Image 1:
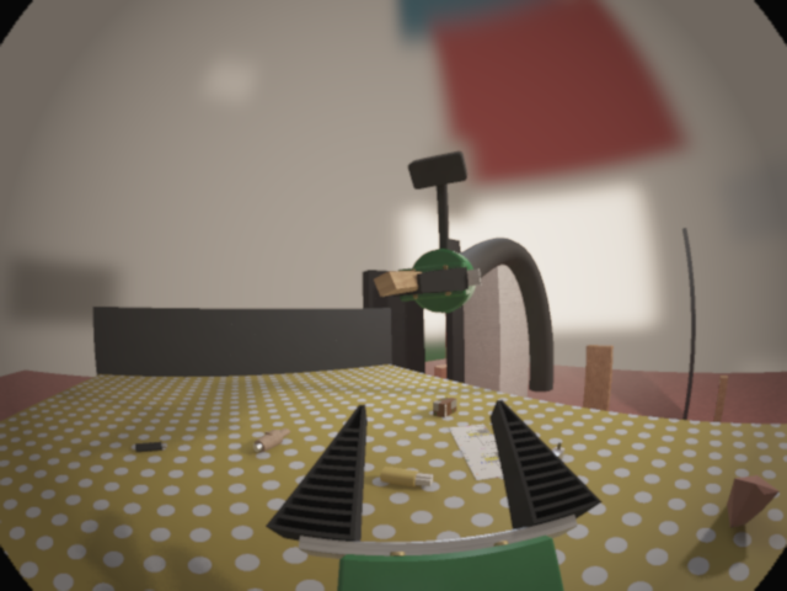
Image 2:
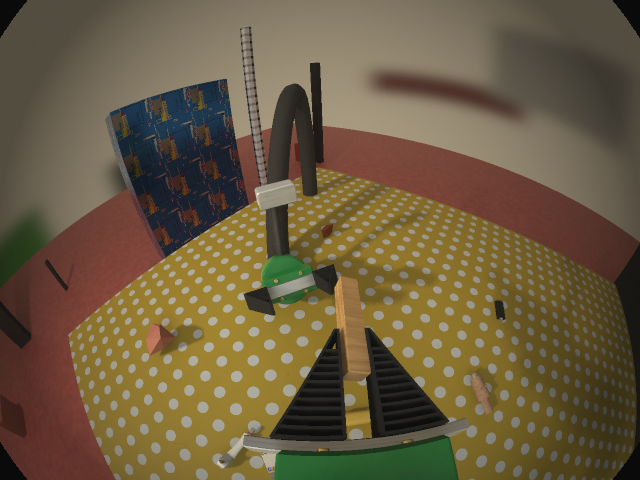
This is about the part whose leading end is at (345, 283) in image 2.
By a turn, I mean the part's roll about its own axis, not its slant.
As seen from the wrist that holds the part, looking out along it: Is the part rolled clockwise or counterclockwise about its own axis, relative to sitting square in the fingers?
clockwise
